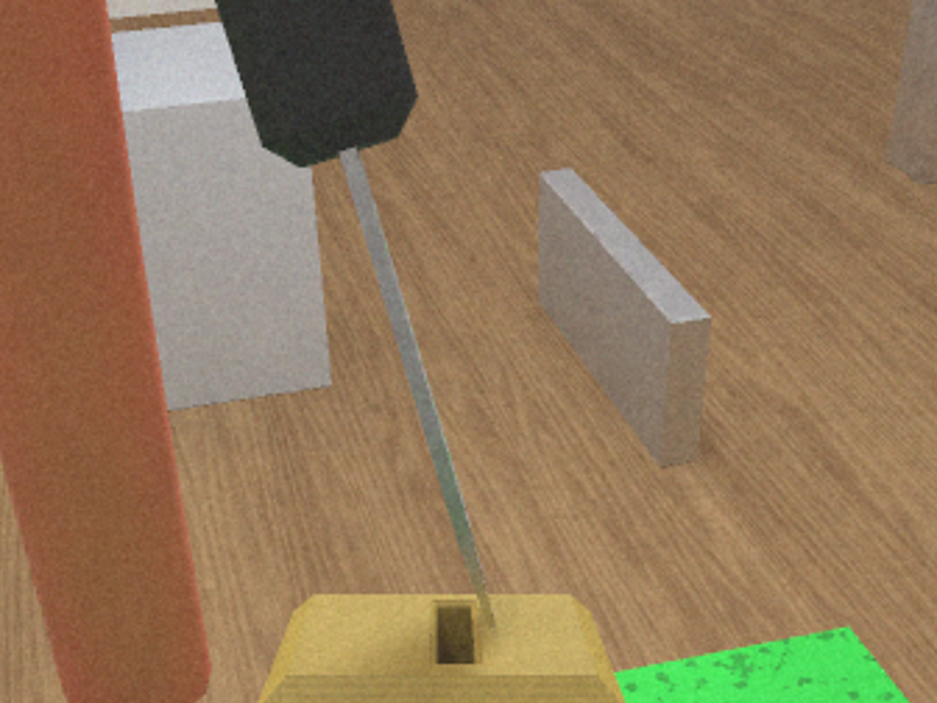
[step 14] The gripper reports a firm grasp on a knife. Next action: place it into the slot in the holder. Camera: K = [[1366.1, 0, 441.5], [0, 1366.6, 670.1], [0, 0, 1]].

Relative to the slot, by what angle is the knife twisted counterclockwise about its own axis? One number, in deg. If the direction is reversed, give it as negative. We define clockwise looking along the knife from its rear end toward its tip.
2

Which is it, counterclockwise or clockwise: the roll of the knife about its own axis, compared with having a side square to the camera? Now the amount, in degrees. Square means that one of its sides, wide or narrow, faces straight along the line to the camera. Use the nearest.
clockwise, 1 deg

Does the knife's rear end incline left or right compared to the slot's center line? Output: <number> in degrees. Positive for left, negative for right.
17

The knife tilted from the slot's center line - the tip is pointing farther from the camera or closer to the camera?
farther

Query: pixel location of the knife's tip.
(488,609)

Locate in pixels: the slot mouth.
(454,629)

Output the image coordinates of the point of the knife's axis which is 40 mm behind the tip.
(335,103)

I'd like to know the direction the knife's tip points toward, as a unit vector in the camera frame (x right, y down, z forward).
[0.29, 0.90, 0.33]

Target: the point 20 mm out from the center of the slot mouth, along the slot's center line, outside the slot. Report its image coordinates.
(455,378)

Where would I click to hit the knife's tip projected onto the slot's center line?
(454,614)

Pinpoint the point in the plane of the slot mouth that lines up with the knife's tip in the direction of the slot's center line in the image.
(488,624)

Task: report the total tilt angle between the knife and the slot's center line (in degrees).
17 deg
